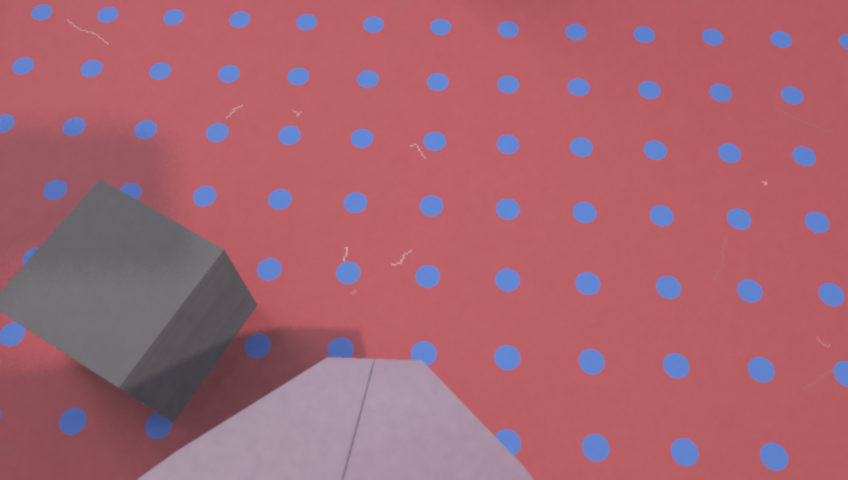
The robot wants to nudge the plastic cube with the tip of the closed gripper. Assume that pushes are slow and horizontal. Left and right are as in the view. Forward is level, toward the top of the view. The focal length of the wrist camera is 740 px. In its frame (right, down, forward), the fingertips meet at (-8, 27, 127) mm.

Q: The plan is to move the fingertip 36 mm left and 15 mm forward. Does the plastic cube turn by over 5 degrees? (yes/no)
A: no

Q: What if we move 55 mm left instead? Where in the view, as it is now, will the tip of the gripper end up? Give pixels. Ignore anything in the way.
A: (57, 397)
